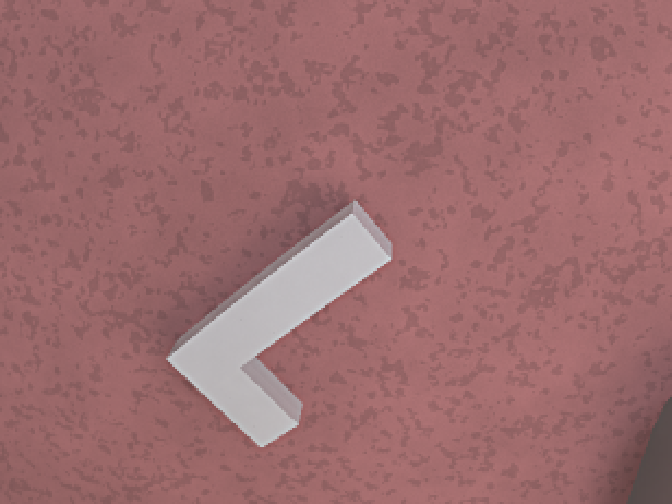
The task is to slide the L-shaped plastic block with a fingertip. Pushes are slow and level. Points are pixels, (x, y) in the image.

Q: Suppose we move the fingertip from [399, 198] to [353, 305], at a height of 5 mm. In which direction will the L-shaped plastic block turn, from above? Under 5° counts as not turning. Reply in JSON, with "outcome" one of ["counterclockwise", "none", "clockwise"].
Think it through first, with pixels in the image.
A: In the image, it goes mostly down.
The center of mass is at [267, 330]. Projected to the push's height, it's at [269, 326].
The push's line passes right of the center of mass.
Pushing down, right of the center of mass, turns it clockwise.
Answer: {"outcome": "clockwise"}
